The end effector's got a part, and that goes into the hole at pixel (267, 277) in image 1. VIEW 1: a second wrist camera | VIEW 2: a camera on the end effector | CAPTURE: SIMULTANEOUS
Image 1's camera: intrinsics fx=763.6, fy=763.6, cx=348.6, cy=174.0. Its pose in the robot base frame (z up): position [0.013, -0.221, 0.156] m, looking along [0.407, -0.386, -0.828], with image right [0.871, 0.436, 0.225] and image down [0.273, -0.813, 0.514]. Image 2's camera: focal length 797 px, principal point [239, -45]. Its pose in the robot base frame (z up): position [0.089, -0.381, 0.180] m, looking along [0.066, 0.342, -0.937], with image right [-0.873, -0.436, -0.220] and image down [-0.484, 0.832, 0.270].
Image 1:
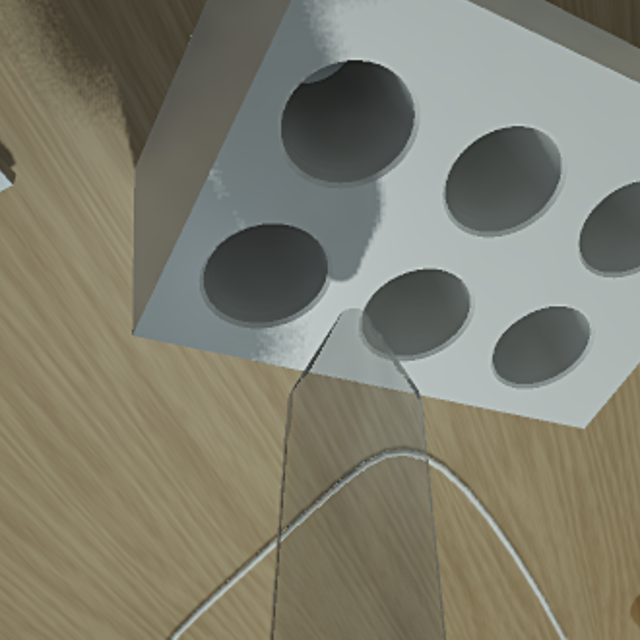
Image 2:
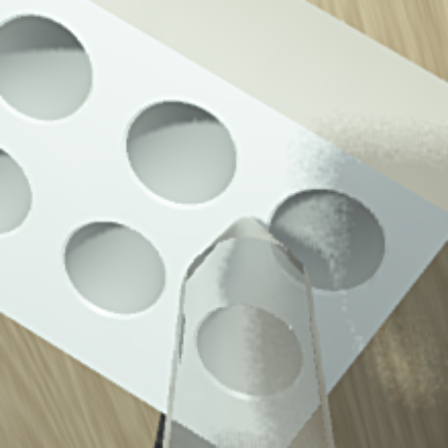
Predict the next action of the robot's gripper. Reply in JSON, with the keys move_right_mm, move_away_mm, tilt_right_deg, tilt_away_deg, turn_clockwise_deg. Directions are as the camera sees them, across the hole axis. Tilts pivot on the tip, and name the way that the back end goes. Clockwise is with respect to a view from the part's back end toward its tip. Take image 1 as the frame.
{"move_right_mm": -12.4, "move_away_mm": -8.1, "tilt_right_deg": 13, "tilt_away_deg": -1, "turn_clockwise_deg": 0}
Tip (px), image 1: [353, 318]
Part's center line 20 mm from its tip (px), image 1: [354, 415]
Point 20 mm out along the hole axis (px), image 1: [285, 360]
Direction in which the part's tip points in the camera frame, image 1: [-0.01, -0.57, 0.82]
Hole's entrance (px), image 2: [325, 243]
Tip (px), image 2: [245, 229]
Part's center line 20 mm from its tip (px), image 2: [246, 302]
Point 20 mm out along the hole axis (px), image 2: [310, 318]
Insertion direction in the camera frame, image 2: [0.22, -0.27, 0.94]
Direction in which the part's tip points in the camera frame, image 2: [0.00, -0.22, 0.97]
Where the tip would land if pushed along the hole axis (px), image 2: [253, 206]
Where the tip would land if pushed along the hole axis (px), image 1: [344, 291]
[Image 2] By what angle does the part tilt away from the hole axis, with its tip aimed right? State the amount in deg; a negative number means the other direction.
-12
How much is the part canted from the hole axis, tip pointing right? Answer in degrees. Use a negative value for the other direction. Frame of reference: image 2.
-12
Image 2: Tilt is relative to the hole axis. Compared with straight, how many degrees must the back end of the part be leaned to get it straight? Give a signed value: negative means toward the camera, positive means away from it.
+6°
